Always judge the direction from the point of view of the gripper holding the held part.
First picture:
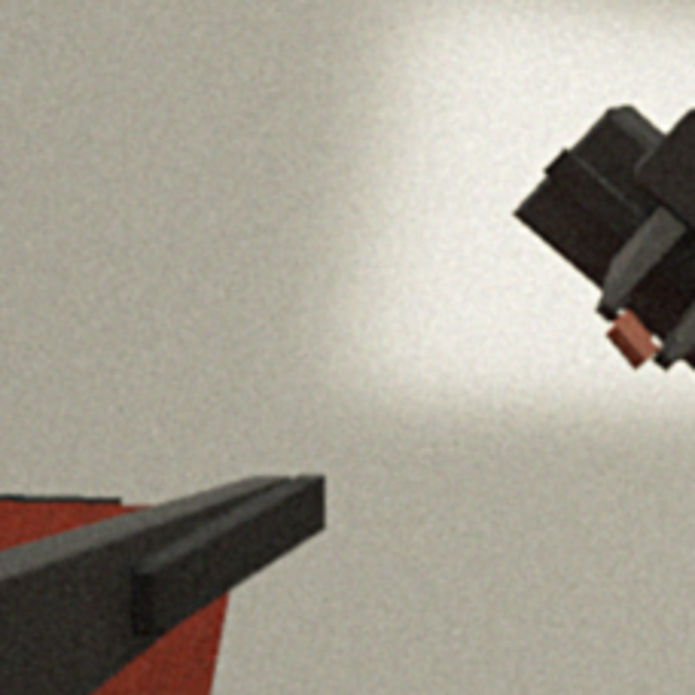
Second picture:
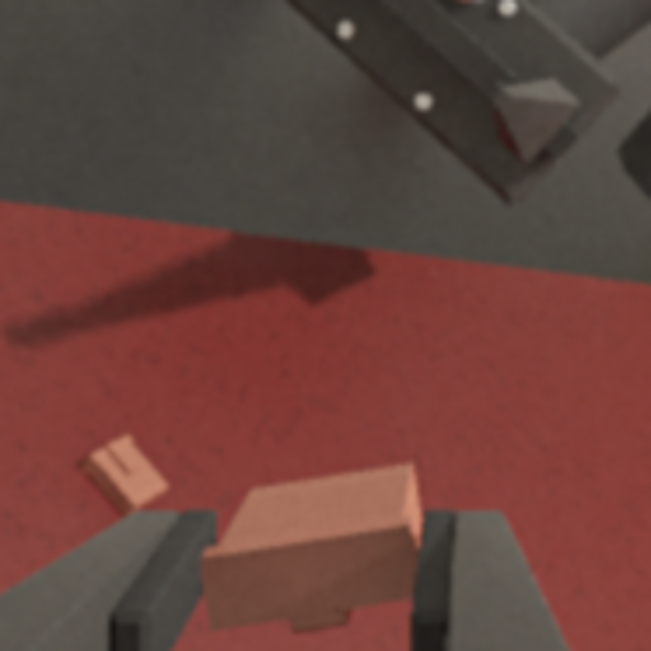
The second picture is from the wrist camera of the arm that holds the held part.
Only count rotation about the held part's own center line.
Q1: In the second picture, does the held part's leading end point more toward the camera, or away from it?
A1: Away
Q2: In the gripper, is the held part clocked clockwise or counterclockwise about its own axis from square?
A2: Counterclockwise
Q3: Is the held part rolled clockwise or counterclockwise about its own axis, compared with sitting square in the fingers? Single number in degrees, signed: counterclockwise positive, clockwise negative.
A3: 9.1
